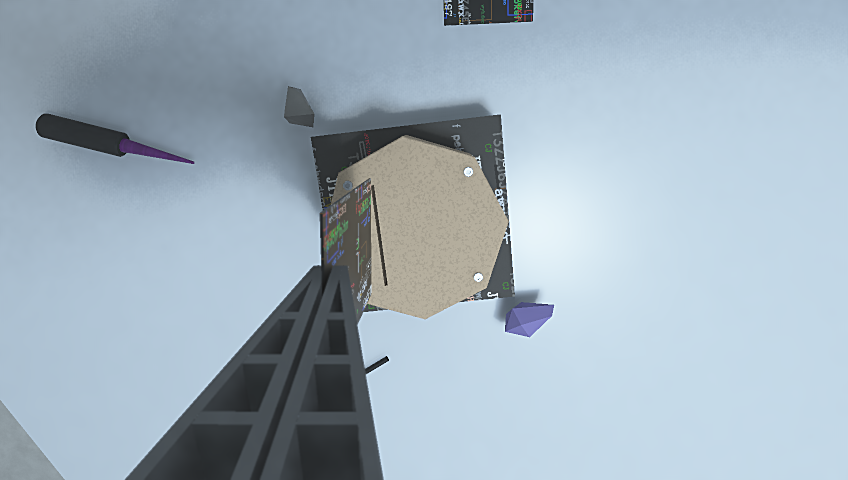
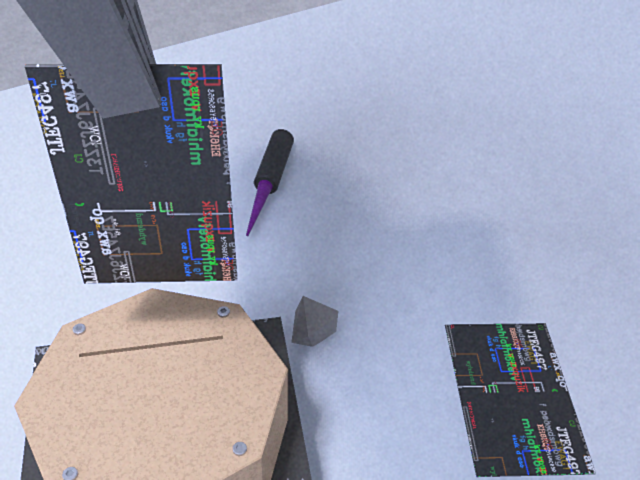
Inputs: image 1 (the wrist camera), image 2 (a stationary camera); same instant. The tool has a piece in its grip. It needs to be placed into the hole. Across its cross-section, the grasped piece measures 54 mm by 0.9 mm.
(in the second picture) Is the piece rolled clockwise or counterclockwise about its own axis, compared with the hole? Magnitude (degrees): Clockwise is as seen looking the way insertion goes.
clockwise, 7.7°
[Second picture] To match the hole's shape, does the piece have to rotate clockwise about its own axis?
no
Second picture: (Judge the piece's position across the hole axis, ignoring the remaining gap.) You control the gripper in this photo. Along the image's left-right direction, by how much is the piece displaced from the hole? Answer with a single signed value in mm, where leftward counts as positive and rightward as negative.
-7.6 mm
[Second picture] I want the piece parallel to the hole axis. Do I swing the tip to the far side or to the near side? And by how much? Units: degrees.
far side, 2.0°
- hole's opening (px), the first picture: (379, 236)
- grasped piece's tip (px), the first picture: (370, 237)
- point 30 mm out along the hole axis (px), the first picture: (372, 250)
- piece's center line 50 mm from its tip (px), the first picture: (348, 269)
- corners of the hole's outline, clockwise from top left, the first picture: (370, 186), (374, 186), (387, 284), (384, 284)
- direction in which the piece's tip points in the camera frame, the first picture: [0.05, -0.23, 0.97]
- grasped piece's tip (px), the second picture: (161, 281)
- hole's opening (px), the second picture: (152, 346)
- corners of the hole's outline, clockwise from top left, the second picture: (80, 353), (221, 335), (221, 339), (80, 357)
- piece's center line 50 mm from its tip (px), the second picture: (141, 168)
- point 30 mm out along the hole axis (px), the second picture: (141, 295)
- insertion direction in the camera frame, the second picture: [-0.03, 0.72, 0.69]
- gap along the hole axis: 36.4 mm
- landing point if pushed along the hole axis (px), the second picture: (172, 344)
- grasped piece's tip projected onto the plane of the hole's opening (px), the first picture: (378, 222)
